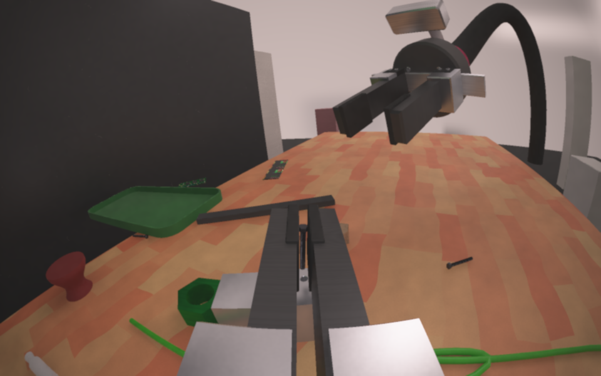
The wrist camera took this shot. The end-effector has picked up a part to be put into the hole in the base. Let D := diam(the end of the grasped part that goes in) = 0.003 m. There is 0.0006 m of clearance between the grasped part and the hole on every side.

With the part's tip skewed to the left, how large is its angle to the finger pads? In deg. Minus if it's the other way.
0
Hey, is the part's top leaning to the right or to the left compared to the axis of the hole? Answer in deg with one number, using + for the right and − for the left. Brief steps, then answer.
Tip at (302,268)
20 mm back along its center line: (303,236)
If it were straight, that would be at (298,236)
The difference has a component of 4.5 px to the right
At about 2.07 px/mm, that's 4.5 / 2.07 = 2.2 mm
Its top leans asin(2.2 / 20) = 6° that way, so its tip points to the left
Answer: +6
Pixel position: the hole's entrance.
(303,278)
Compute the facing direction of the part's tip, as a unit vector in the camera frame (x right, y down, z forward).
[0.00, 0.94, 0.35]
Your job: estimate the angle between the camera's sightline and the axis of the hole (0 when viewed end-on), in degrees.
48
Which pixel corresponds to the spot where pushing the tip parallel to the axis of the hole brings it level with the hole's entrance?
(303,279)
